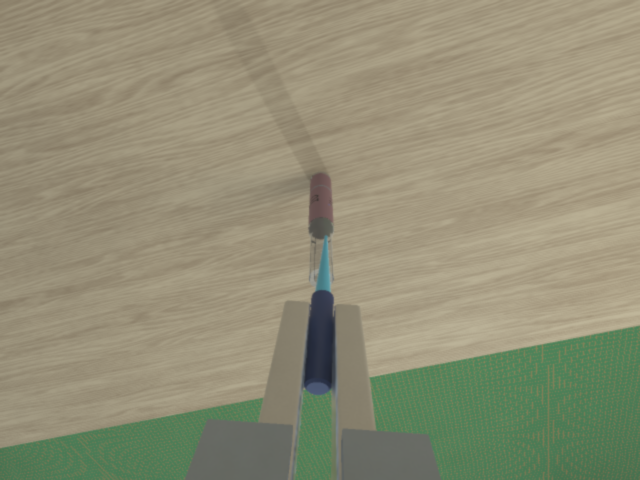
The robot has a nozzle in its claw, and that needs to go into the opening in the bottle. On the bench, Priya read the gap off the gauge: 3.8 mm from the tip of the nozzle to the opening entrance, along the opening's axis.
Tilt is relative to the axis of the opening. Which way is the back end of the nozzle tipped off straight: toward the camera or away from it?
The back end is tipped away from the camera.
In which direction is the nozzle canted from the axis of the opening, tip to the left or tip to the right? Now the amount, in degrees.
2.7° right
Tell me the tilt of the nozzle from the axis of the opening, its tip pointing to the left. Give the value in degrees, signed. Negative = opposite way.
-2.7
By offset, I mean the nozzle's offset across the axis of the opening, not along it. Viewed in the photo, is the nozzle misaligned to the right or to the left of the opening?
Right
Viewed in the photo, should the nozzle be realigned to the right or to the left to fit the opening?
Left
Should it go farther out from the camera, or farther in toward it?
Farther out from the camera, 30 mm.
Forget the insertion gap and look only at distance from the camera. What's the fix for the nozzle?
Move it away from the camera.
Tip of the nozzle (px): (325, 236)
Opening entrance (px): (321, 278)
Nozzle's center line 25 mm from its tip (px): (324, 268)
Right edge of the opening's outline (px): (328, 278)
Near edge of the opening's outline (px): (321, 272)
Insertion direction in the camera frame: [0.00, -0.53, 0.85]
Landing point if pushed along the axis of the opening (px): (325, 232)
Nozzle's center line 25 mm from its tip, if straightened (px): (326, 264)
